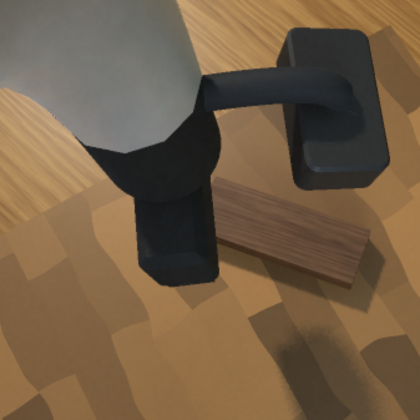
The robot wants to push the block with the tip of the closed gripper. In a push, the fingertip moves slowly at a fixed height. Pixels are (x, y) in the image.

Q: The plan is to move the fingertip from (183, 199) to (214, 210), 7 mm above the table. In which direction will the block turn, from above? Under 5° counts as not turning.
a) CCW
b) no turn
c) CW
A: b

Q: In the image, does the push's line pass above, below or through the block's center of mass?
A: Through it

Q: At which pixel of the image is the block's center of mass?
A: (283, 233)

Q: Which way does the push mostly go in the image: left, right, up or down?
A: right
